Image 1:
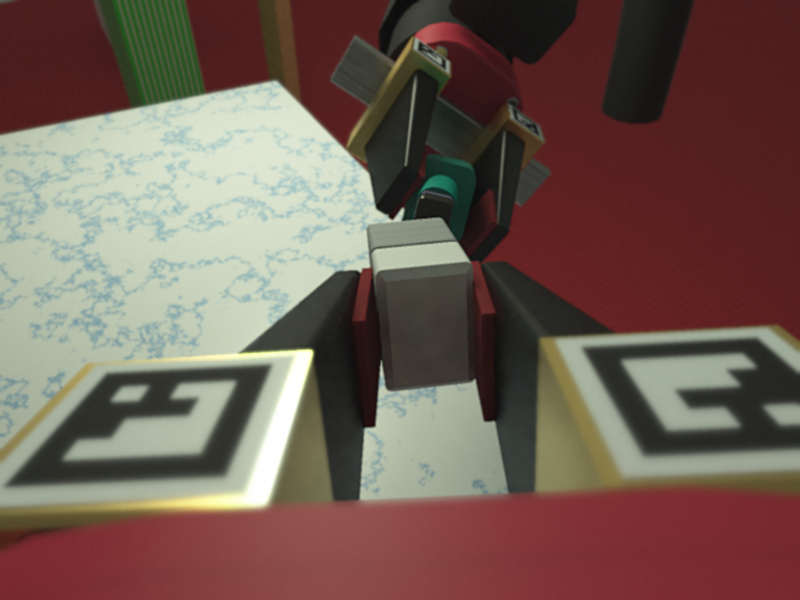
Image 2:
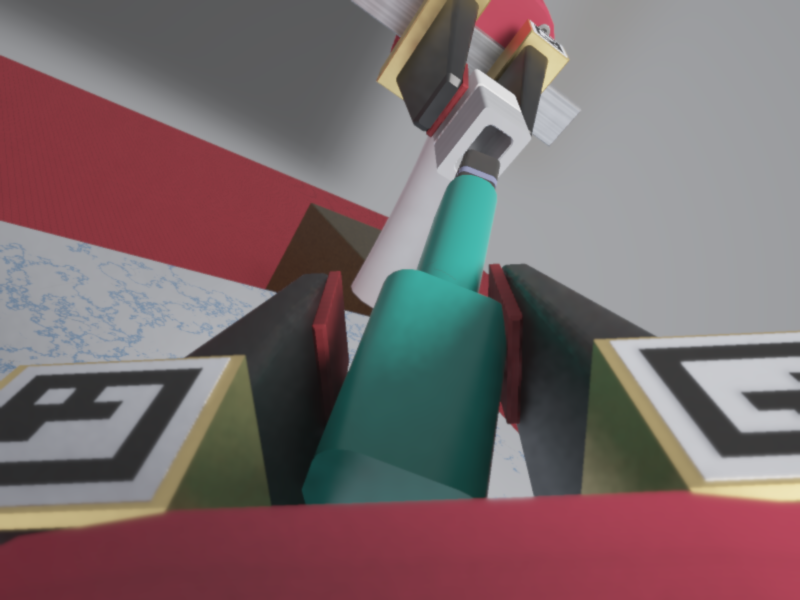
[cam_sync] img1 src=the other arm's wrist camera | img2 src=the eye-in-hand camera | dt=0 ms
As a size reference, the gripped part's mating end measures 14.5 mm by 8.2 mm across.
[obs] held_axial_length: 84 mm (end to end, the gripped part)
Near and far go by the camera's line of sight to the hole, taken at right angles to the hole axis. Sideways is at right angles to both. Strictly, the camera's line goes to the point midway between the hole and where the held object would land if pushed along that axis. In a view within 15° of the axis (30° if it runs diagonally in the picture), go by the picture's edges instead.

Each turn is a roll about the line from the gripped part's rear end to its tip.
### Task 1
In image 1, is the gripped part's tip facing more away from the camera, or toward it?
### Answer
toward

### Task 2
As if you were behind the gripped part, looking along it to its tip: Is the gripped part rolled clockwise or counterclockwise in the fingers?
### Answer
clockwise
